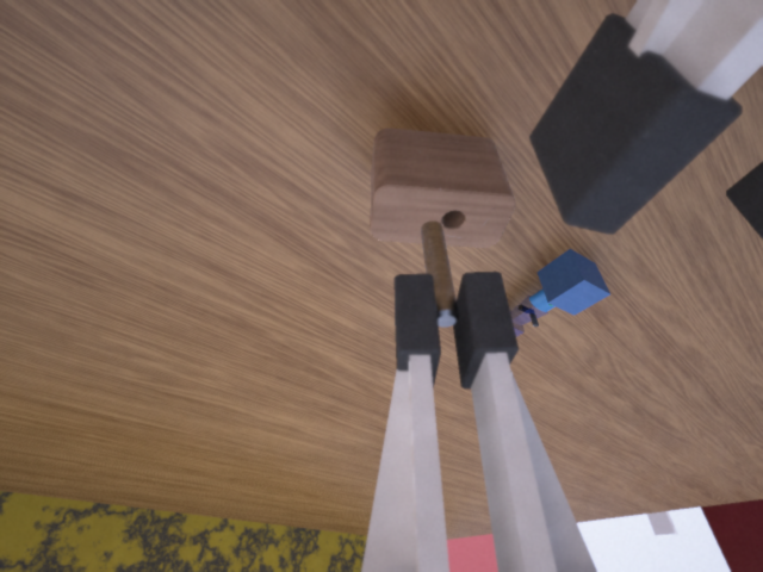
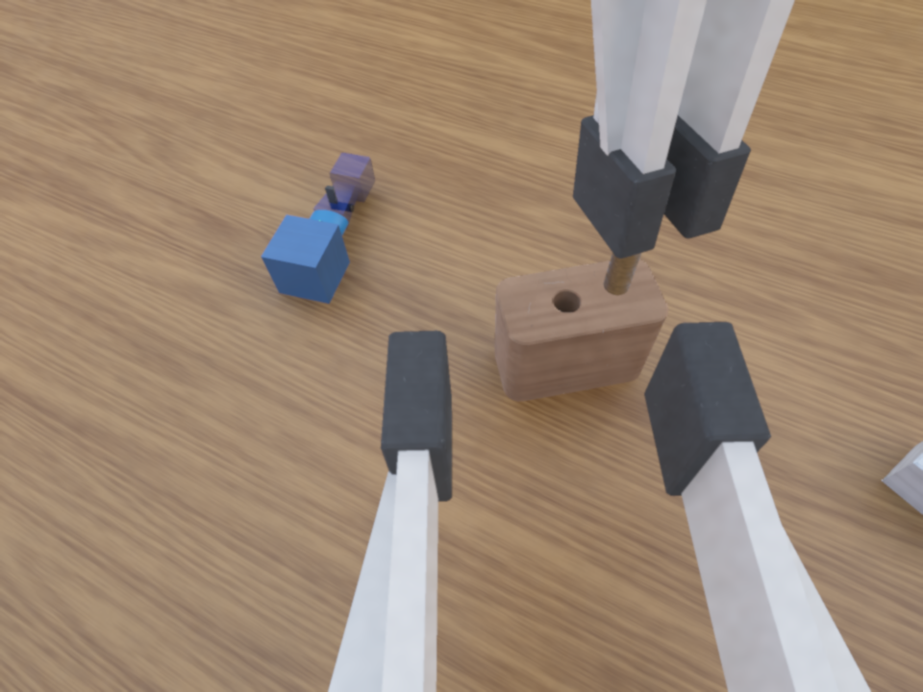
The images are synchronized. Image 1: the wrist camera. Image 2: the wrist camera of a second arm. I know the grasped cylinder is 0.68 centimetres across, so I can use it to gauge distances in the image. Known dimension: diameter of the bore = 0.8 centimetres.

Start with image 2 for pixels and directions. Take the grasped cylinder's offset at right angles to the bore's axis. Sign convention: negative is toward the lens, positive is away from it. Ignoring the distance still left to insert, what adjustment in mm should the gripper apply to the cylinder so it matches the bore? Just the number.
0.9
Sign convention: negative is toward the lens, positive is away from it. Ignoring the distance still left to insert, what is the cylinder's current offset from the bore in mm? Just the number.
-0.9
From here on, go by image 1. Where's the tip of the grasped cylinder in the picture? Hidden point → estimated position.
(431, 227)
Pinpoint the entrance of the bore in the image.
(453, 220)
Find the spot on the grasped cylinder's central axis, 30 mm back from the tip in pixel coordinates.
(443, 303)
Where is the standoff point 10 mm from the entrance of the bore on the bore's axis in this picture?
(457, 240)
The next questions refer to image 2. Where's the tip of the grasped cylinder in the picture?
(615, 287)
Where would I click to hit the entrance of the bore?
(566, 301)
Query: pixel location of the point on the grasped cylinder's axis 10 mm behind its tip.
(623, 263)
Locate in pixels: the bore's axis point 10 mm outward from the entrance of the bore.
(571, 279)
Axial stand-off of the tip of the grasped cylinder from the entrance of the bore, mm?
11.9 mm
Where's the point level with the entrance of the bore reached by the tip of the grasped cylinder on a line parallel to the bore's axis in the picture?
(607, 312)
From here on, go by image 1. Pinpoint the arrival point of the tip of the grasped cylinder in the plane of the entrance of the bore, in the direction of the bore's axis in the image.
(428, 203)
